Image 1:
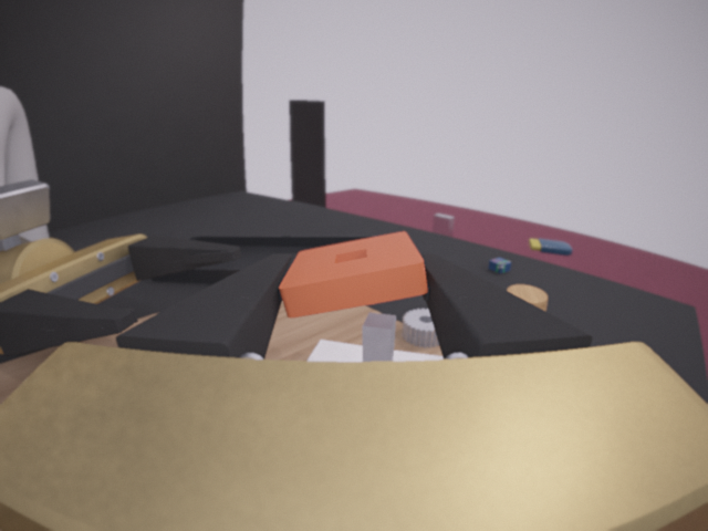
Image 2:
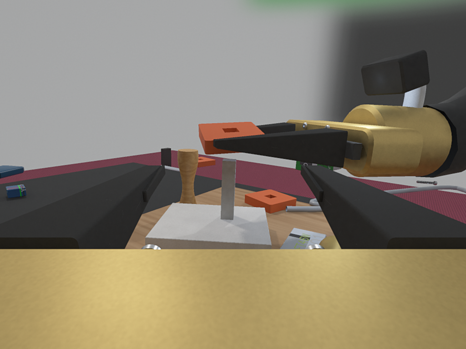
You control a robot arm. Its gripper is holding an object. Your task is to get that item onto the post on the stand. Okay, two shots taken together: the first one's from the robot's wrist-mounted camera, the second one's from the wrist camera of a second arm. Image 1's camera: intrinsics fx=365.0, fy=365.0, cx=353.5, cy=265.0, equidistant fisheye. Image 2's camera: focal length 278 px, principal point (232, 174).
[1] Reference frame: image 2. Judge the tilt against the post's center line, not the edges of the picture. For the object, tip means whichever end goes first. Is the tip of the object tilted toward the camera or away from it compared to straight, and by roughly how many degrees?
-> Away from the camera, 12°
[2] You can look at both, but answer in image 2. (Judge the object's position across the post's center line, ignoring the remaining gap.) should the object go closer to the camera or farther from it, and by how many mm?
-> farther from the camera, 8 mm
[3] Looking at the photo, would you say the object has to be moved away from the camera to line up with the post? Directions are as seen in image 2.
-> Yes
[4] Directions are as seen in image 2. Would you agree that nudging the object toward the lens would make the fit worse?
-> Yes
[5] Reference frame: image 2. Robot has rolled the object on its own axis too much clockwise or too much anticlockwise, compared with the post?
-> anticlockwise
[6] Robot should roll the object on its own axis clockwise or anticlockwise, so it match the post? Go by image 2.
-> clockwise
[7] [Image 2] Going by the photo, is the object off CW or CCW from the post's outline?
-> It's off 15° CCW.
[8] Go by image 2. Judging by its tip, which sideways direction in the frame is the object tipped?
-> Right
